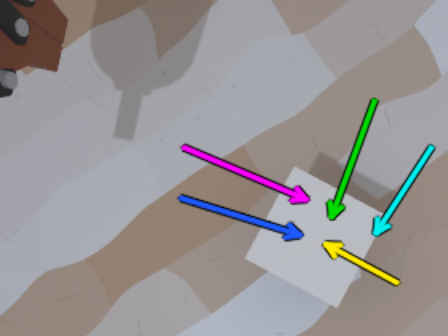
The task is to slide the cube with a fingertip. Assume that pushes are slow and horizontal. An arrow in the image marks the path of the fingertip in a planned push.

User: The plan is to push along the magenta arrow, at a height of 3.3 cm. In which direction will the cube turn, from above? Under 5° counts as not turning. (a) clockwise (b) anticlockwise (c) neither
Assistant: a
